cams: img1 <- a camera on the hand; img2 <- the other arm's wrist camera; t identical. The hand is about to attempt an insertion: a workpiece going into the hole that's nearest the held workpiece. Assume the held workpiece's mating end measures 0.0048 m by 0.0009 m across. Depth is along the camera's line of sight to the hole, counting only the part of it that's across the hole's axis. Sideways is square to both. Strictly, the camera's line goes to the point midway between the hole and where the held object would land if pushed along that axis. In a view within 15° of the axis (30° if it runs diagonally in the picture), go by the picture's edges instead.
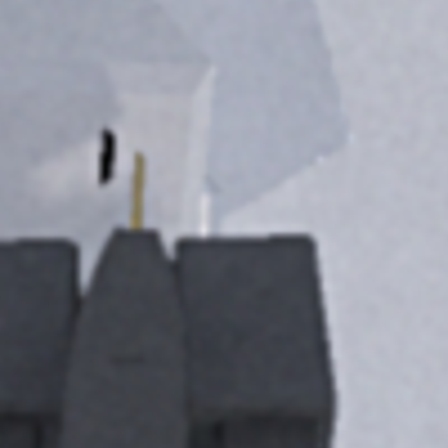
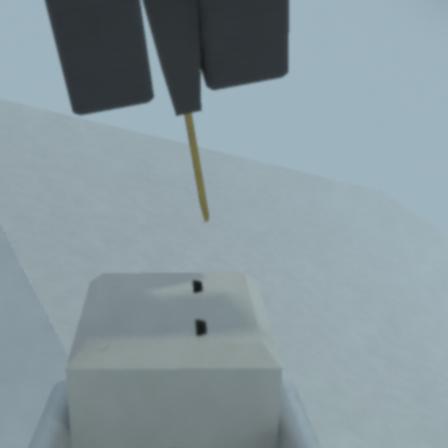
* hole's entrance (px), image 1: (107, 156)
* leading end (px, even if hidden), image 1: (139, 173)
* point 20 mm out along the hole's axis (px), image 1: (147, 231)
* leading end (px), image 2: (205, 216)
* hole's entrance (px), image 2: (197, 286)
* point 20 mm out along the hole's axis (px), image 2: (199, 142)
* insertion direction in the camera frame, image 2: [0.01, 0.89, 0.46]
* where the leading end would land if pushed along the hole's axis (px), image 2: (204, 282)
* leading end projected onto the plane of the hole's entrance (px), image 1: (120, 140)
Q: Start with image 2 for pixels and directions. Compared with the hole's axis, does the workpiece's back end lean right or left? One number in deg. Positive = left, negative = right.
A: 10
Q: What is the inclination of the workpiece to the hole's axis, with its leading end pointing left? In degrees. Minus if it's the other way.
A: -10
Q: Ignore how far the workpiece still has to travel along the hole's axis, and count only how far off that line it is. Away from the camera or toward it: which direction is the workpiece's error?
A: Away from the camera.
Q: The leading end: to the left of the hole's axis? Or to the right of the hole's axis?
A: right
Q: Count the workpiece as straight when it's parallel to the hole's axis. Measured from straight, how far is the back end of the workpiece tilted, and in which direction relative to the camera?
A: 8°, toward the camera
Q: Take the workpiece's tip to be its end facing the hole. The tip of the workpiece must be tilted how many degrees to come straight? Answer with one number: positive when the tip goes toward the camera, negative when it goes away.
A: +8°
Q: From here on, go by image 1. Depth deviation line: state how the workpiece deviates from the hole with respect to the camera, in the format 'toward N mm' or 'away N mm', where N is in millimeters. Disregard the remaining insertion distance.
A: toward 1 mm
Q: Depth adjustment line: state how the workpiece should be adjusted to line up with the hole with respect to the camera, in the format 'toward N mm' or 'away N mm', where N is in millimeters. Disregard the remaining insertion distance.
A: away 1 mm
